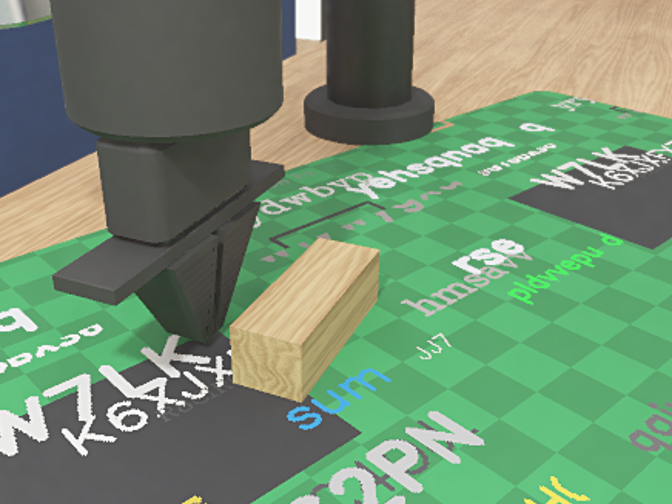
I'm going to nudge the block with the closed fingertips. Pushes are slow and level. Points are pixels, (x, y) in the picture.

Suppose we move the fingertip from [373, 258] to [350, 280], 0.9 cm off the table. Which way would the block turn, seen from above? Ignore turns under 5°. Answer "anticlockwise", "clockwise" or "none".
none
